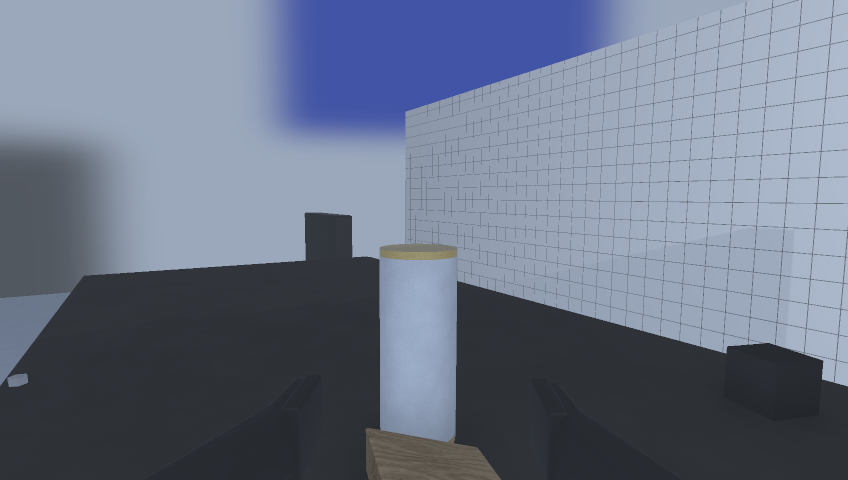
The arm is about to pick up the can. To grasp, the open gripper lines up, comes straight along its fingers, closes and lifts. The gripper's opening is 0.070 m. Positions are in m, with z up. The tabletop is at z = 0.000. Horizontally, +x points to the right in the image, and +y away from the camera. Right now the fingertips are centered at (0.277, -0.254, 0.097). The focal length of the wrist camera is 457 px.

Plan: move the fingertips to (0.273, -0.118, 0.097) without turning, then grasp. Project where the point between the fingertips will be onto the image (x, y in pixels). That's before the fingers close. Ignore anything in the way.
(417, 309)

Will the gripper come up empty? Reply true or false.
true

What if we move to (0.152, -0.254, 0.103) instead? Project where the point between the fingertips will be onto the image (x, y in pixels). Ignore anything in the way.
(53, 389)

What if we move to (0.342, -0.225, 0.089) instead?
(585, 395)

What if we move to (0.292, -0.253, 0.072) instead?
(466, 478)

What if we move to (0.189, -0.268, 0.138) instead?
(131, 297)
